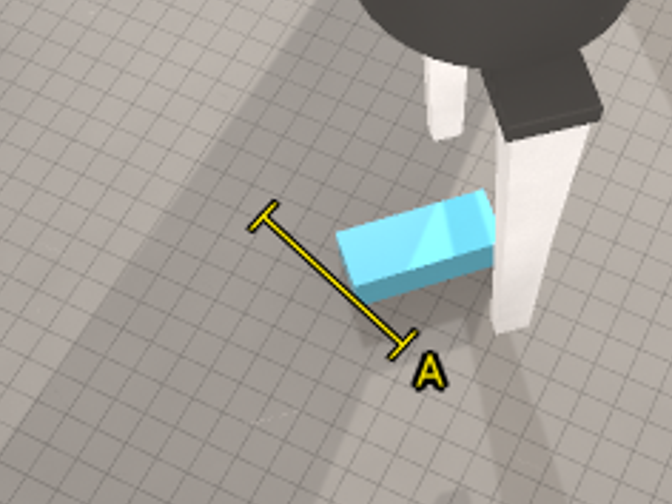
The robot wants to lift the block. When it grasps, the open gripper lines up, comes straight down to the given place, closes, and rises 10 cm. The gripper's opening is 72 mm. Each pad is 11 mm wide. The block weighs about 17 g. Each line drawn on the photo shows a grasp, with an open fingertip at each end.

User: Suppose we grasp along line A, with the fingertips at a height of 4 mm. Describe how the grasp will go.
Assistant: It slips out as the fingers close.
